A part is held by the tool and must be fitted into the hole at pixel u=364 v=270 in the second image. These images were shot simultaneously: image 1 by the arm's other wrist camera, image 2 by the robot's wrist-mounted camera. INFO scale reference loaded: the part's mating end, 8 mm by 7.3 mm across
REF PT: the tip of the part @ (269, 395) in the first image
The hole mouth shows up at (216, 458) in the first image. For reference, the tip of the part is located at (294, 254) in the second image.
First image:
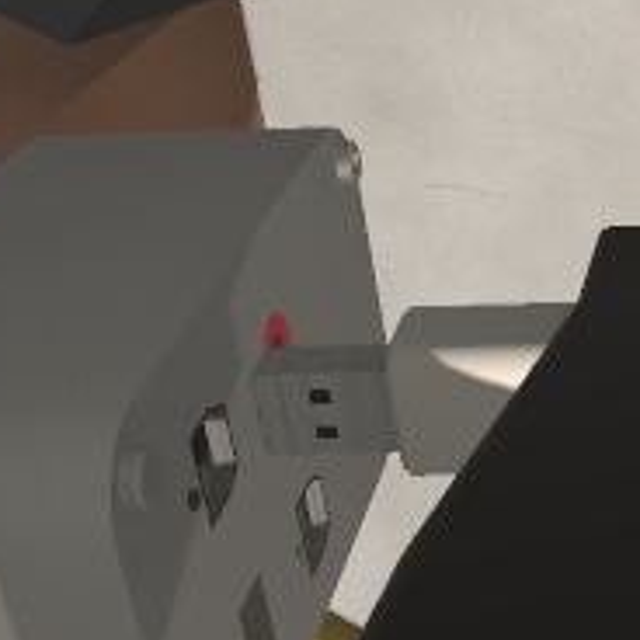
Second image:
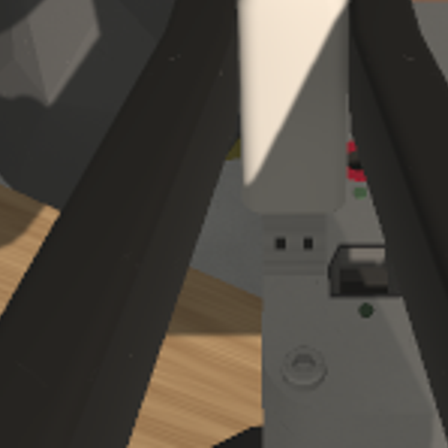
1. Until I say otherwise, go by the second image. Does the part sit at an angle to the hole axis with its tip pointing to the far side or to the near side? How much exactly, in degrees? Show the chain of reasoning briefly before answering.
Tip at (294, 254)
30 mm back along its center line: (293, 70)
If it were straight, that would be at (293, 70)
The difference has a component of 0.0 px to the near side
At about 5.46 px/mm, that's 0.0 / 5.46 = 0.0 mm
Its tail end leans asin(0.0 / 30) = 0° that way
So: 0 degrees
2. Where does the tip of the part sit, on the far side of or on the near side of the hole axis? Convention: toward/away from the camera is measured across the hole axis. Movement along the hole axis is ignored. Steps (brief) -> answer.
The second image: tip at (294, 254), hole at (364, 270)
The first image: tip at (269, 395), hole at (216, 458)
Let g be the gap along the axis, d the offset away from the second image's camera, and s the offset to the right in the second image
s ≈ -9.3 mm
In the second image it looks 1.6 mm out along the axis: 0.68 g + 0.73 d + 0.03 s = 1.6
In the first image it looks 4.4 mm out along the axis: 0.93 g + 0.31 d + 0.18 s = 4.4
Solving: g = 8.2 mm, d = -5.1 mm
So: Near side
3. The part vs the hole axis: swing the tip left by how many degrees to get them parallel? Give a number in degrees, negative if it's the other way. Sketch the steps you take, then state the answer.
Tip at (294, 254)
30 mm back along its center line: (293, 70)
If it were straight, that would be at (293, 70)
The difference has a component of 0.0 px left
At about 8.27 px/mm, that's 0.0 / 8.27 = 0.0 mm
Its tail end leans asin(0.0 / 30) = 0° that way
So: 0
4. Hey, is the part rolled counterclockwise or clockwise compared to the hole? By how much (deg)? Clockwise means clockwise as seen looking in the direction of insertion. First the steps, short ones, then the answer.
Across its tip, its midline runs from (264, 254) to (325, 254)
Matched to the hole, that would run from (264, 254) to (325, 254)
So it's rolled about 0°
So: 0 degrees
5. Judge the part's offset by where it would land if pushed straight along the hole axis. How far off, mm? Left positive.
9.3 mm
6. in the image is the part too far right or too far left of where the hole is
too far left
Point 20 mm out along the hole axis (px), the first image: (429, 452)
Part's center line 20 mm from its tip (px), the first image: (497, 388)
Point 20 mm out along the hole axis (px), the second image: (366, 157)
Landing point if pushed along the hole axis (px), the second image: (295, 299)
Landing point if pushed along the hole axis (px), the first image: (176, 398)
